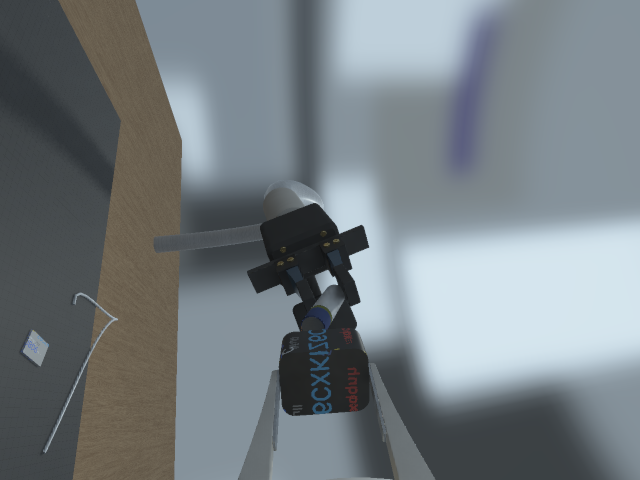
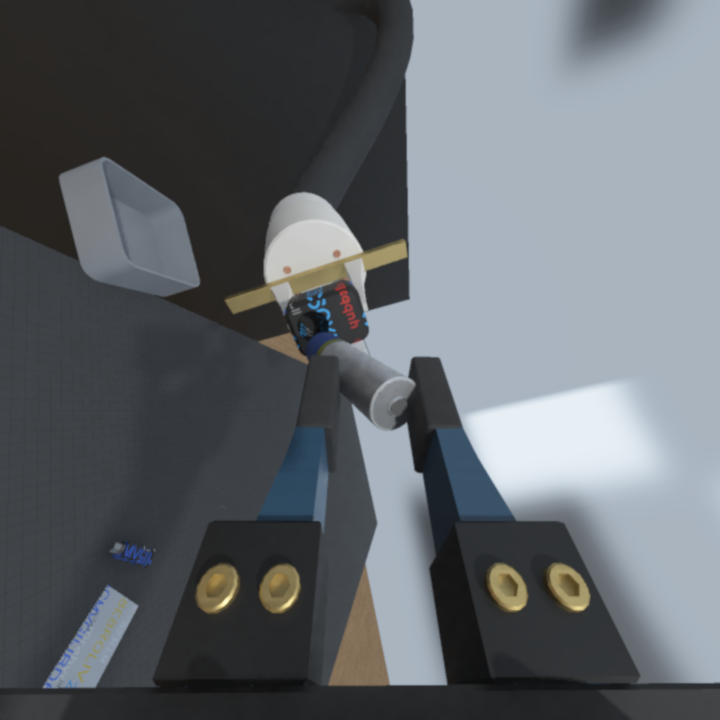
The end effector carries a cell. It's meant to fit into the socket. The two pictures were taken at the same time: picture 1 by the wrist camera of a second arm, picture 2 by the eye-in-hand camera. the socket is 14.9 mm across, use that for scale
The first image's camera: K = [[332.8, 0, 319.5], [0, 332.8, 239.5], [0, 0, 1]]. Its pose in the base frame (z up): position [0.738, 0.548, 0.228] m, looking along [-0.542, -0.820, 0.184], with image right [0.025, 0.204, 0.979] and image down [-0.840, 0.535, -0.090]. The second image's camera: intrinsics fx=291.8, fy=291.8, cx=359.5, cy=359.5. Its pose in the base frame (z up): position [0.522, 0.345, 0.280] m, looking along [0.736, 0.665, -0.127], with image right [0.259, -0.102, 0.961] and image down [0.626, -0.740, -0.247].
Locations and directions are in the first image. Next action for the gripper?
Tilt the cell's tail end 19.3° left and 2.6° away from the camera, pivoting on its leading end. Shift the cell 3.2 mm left and 2.8 mm away from the camera. Then push it straight in.
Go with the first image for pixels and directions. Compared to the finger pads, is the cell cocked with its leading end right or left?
Left
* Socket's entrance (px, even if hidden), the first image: x=307, y=359
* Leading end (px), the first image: x=312, y=327
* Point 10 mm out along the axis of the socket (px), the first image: x=307, y=348
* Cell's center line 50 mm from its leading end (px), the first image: x=335, y=294
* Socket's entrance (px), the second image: x=313, y=326
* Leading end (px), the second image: x=323, y=350
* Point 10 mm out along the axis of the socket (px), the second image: x=313, y=333
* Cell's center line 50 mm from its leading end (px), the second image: x=396, y=405
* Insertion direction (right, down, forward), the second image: [-0.14, -0.39, 0.91]
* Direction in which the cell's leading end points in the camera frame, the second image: [-0.46, -0.29, 0.84]
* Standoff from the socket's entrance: 27.0 mm
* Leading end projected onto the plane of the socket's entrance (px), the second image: x=322, y=329
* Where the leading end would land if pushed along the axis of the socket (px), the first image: x=314, y=353
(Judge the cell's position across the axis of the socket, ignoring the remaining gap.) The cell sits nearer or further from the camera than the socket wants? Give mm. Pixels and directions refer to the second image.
Further, 1.5 mm.
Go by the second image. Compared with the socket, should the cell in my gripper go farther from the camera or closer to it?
It should go closer to the camera.
